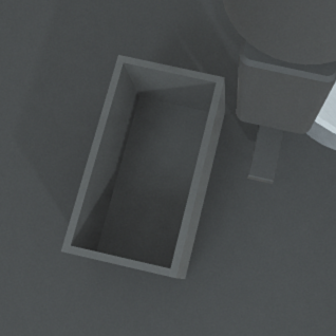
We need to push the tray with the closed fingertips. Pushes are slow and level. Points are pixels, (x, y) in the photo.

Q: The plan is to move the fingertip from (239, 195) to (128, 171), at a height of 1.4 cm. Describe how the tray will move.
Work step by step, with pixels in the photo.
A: In the photo, it goes mostly left.
The center of mass is at (154, 174).
The push's line passes through the center of mass.
Pushing left, through the center of mass, slides it with almost no turn.
Answer: It slides along with almost no turn.
